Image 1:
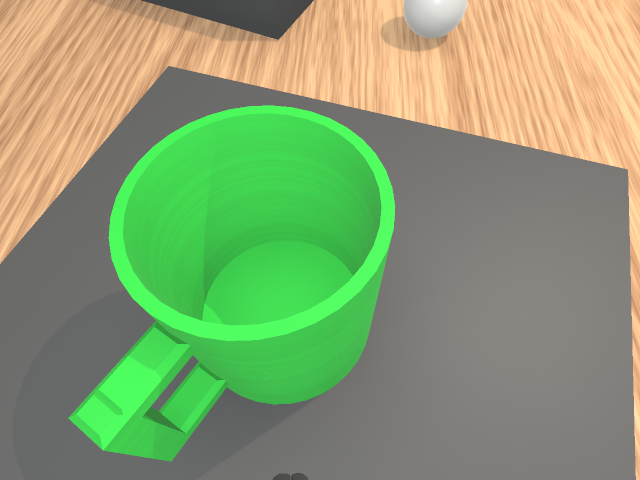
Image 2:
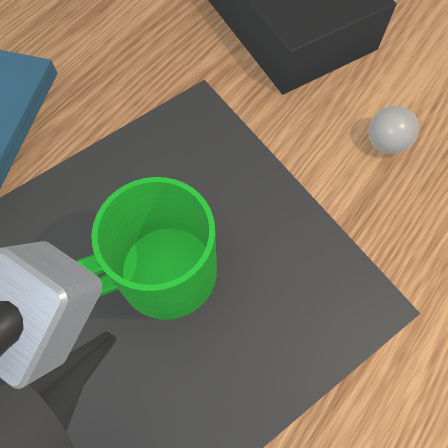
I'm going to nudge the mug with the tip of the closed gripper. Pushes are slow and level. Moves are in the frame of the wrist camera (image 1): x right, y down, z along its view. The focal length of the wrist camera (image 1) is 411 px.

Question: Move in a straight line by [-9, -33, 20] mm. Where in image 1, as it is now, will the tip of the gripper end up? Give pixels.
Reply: [265, 326]

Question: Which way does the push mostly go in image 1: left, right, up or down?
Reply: up

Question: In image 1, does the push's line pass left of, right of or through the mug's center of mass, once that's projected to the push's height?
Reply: Through it

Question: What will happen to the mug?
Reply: It slides along with almost no turn.

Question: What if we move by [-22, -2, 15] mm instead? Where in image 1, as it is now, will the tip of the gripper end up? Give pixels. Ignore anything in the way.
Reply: [216, 440]

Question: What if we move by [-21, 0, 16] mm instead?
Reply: [220, 445]

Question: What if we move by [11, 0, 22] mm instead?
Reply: [334, 435]
